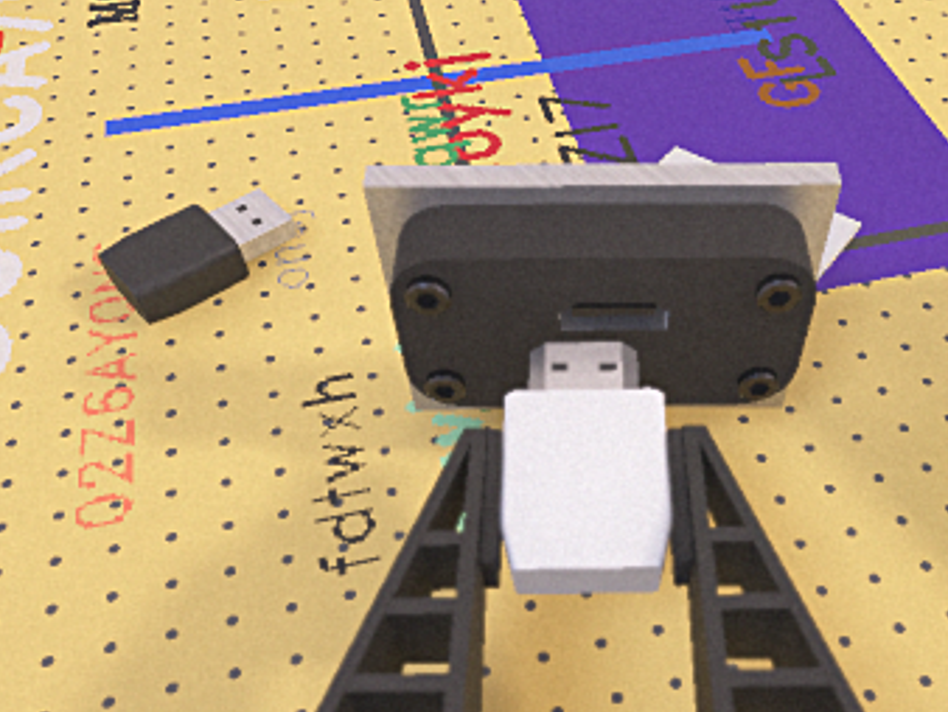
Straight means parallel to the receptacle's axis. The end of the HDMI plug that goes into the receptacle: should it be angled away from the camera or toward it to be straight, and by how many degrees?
Away from the camera, 3°
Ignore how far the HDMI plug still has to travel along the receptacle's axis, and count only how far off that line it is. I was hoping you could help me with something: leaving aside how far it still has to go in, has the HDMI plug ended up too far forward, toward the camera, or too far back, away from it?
back
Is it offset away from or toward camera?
Away
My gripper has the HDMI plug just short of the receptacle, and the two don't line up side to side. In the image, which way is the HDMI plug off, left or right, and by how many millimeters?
Left, 4 mm
